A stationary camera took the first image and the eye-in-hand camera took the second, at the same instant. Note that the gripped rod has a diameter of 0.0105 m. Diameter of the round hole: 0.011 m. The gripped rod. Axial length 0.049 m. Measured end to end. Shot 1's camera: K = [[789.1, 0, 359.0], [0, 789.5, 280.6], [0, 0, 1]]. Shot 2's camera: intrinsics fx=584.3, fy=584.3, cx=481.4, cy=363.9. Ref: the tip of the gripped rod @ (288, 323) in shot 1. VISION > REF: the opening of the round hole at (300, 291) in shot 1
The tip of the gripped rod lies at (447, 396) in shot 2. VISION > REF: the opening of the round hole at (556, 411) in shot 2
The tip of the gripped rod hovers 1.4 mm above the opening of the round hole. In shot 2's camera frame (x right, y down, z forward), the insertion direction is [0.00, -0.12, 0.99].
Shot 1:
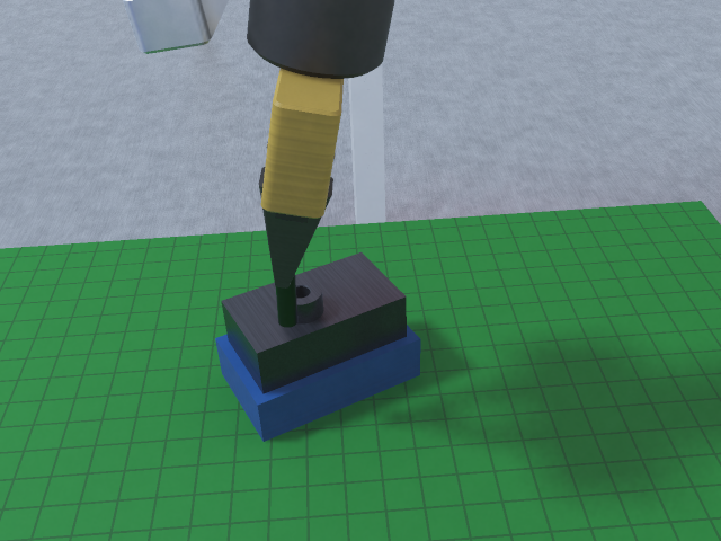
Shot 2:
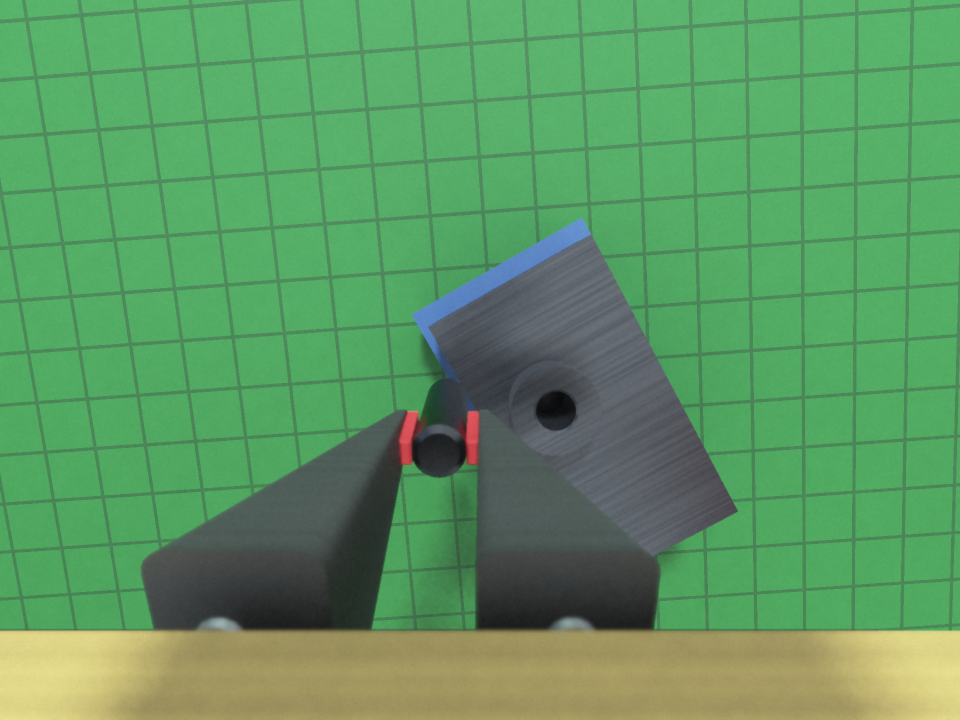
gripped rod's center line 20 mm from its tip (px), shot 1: (286, 292)
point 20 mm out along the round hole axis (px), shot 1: (297, 262)
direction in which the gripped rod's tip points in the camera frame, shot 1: [0.00, 0.82, 0.58]
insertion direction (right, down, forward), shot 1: [0.04, 0.80, 0.60]
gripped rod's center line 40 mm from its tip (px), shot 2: (440, 440)
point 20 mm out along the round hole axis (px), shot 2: (566, 428)
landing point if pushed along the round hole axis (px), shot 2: (447, 395)
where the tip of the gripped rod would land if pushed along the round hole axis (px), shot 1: (288, 325)

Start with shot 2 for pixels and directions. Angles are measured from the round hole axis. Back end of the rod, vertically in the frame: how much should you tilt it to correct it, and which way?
2°, up

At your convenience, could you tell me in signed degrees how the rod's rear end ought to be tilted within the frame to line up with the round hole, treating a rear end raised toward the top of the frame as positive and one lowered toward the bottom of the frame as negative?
+2°

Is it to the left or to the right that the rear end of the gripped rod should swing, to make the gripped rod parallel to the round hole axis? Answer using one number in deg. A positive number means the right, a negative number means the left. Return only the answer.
-2

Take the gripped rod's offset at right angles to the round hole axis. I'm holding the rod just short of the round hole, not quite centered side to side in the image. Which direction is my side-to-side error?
Leftward.

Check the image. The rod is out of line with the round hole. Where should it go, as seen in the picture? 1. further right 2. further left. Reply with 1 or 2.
1

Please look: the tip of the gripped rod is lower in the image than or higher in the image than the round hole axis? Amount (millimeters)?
higher, 4.4 mm

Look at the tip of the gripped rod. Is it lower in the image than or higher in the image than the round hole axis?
higher

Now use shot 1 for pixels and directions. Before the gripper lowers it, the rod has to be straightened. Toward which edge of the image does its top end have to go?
Left
